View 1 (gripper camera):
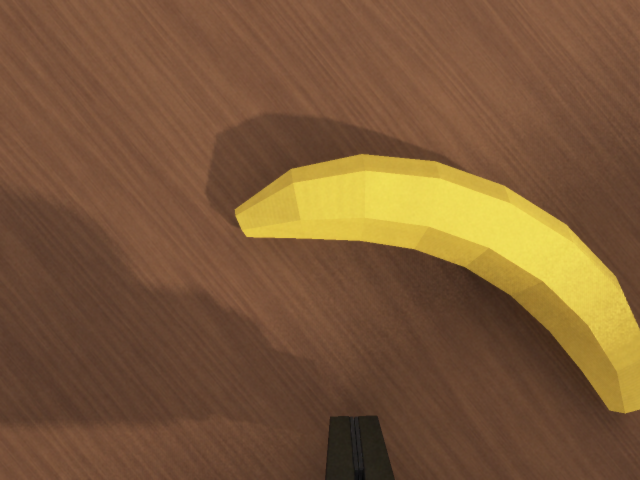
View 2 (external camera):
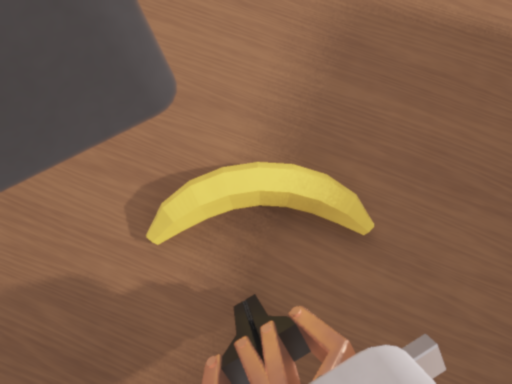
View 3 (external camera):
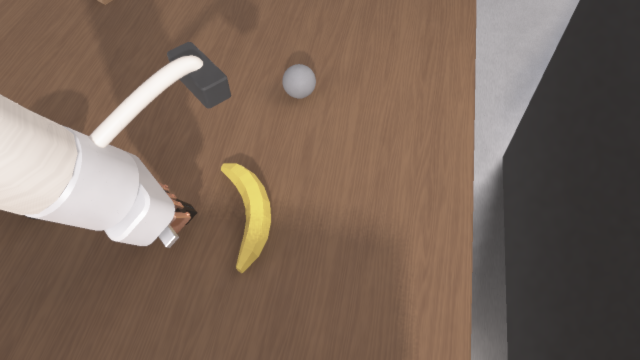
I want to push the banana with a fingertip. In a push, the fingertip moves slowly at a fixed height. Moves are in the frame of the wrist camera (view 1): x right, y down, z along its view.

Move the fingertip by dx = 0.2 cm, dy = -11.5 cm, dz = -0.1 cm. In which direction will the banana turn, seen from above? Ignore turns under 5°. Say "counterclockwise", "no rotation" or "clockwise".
clockwise

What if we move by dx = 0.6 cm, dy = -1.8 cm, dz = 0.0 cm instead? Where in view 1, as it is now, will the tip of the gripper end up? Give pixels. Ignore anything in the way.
(374, 377)
